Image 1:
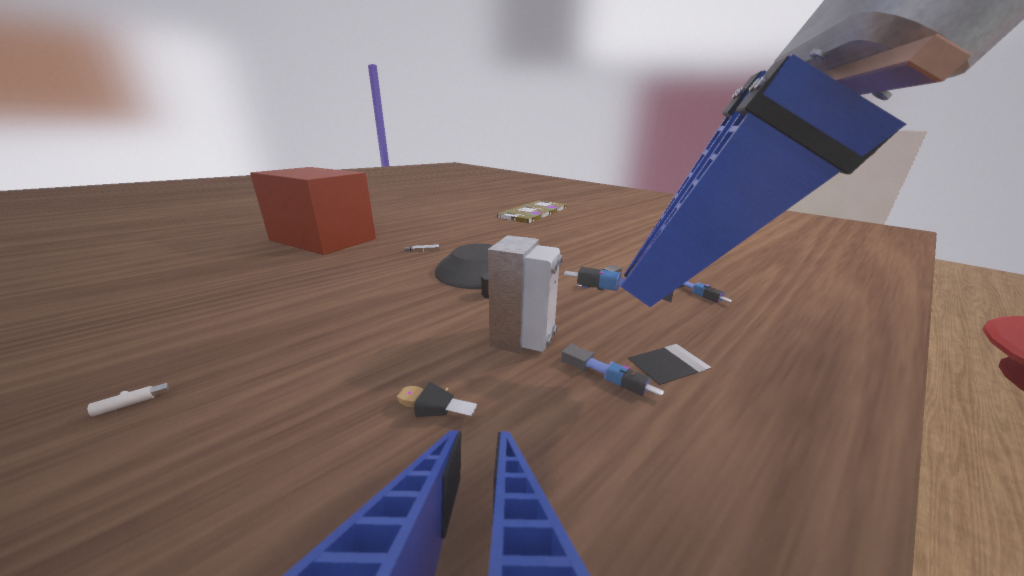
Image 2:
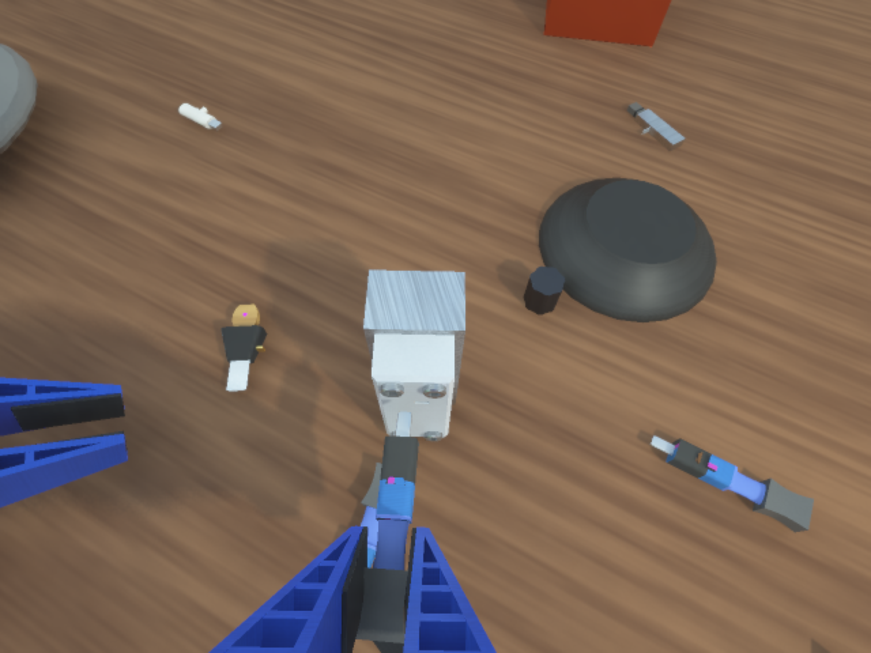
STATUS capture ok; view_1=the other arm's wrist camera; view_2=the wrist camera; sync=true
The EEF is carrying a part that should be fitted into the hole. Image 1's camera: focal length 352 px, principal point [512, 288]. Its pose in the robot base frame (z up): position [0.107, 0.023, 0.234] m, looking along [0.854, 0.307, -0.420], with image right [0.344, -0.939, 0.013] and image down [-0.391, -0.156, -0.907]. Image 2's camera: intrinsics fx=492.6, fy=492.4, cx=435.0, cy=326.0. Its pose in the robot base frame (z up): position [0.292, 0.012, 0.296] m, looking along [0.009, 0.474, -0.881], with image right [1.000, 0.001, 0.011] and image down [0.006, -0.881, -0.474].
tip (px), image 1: [564, 272]
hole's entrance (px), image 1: [554, 282]
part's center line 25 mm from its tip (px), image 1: [611, 280]
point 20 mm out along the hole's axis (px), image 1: [589, 288]
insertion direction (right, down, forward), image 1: [-0.93, -0.16, 0.32]
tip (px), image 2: [405, 412]
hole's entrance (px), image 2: [422, 402]
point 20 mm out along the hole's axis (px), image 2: [420, 469]
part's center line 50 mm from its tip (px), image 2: [383, 615]
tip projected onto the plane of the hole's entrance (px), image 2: [406, 392]
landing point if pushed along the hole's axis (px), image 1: [553, 271]

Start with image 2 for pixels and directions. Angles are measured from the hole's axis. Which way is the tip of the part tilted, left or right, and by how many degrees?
Right, 3 degrees

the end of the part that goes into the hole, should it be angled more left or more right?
left

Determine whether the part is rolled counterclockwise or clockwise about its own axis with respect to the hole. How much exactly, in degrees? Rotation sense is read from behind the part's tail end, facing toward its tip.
Can't tell exactly from this view: probably between 3 degrees clockwise and 32 degrees counterclockwise. I'd look again from closer, or from another side.

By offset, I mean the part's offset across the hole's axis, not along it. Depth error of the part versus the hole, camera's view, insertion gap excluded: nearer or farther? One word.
nearer

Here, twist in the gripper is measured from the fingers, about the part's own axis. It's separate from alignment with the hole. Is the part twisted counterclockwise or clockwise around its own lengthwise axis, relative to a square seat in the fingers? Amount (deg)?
Can't tell exactly from this view: somewhere between 27 degrees clockwise and 8 degrees counterclockwise. A closer look or another angle would help.

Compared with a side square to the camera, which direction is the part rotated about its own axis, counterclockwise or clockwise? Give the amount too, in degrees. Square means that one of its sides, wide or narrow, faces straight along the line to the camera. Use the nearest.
Can't tell exactly from this view: somewhere between 22 degrees clockwise and 21 degrees counterclockwise. A closer look or another angle would help.

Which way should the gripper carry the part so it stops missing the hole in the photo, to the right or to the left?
It should carry it to the right.

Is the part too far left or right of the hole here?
left
